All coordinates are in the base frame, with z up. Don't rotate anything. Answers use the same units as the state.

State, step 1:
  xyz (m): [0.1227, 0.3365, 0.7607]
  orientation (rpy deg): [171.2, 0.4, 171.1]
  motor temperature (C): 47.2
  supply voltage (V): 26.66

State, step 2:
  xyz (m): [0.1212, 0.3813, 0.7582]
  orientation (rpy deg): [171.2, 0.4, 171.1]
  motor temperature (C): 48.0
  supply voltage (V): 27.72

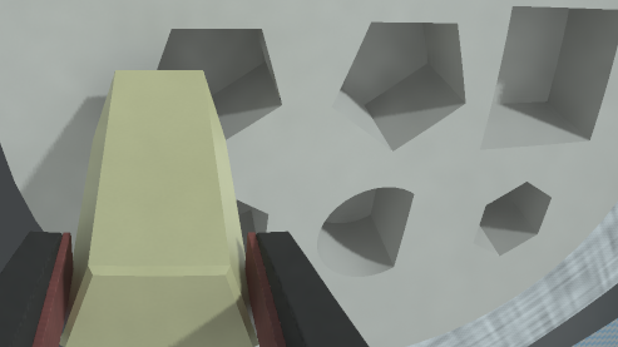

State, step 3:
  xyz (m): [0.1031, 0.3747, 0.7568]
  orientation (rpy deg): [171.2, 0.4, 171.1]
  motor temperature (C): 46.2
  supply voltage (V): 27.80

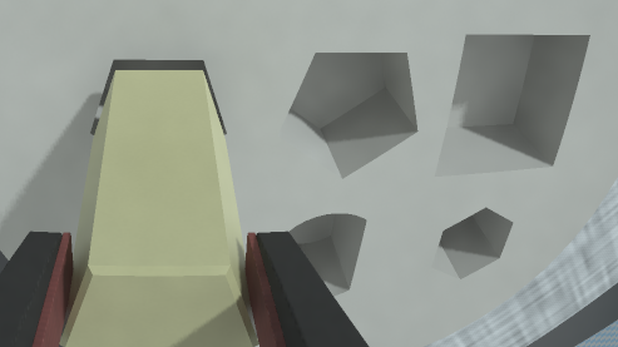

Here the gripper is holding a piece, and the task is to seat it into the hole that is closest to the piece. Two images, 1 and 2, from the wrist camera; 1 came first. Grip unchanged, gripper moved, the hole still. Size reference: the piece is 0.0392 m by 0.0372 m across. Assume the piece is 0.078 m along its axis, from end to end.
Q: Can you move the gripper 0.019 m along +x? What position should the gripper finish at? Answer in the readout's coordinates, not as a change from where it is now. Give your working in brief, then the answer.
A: Now at [0.1031, 0.3747, 0.7568]
Move by [0.0190, 0.0000, 0.0000]
x: 0.1031 + 0.0190 = 0.1221
y: 0.3747 + 0.0000 = 0.3747
z: 0.7568 + 0.0000 = 0.7568
Answer: [0.1221, 0.3747, 0.7568]

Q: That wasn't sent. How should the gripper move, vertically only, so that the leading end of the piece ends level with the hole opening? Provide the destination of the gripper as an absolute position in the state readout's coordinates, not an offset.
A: [0.1031, 0.3747, 0.7492]
